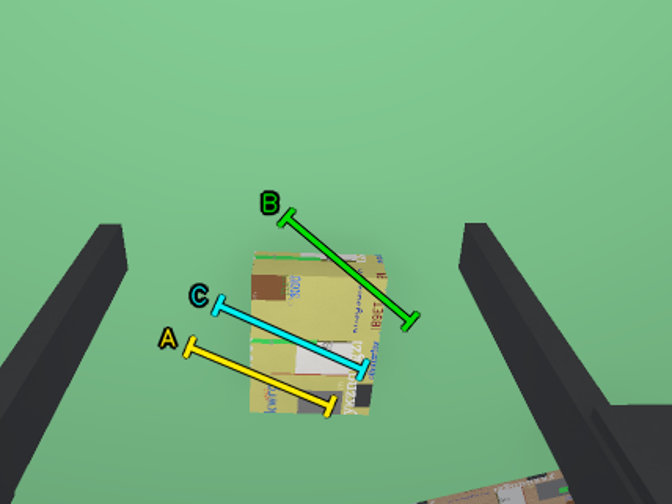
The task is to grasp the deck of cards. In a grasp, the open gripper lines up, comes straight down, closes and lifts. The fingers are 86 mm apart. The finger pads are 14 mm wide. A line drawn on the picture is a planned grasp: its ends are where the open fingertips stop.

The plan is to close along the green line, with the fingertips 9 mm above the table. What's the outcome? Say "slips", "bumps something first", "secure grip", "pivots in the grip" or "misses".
slips
